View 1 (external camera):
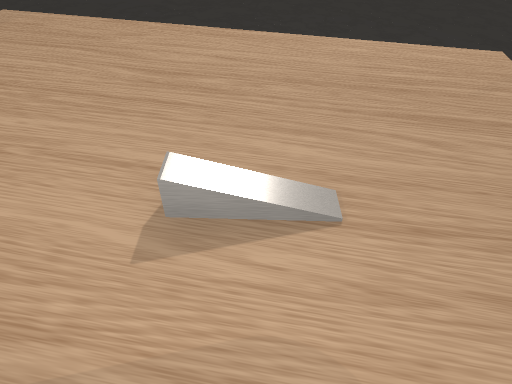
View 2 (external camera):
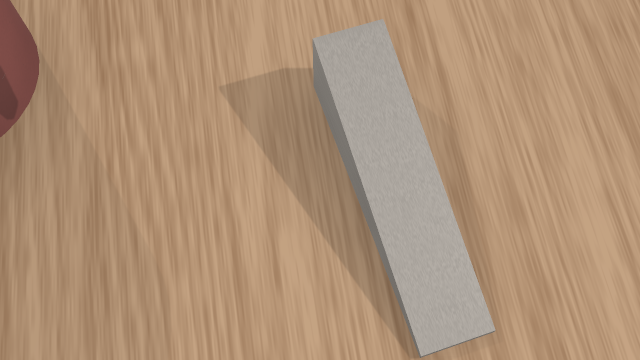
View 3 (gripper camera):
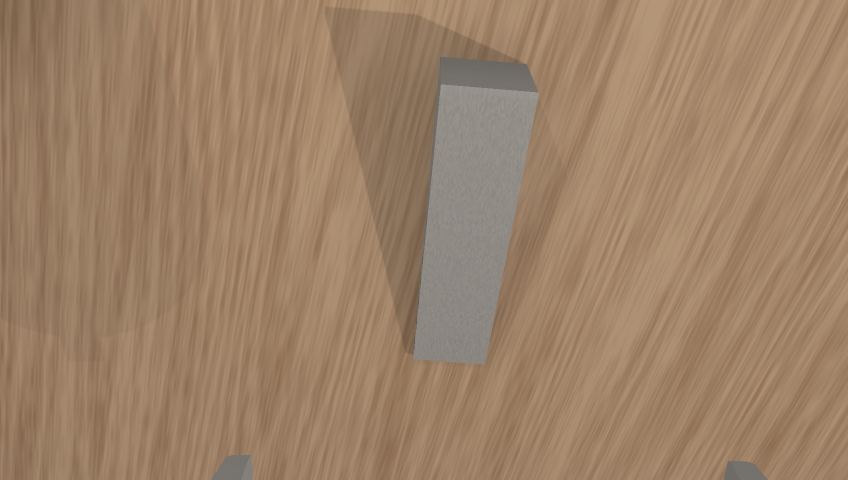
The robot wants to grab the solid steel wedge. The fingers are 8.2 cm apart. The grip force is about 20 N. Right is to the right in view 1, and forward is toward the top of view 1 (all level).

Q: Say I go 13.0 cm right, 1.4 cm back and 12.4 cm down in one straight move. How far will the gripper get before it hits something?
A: All the way
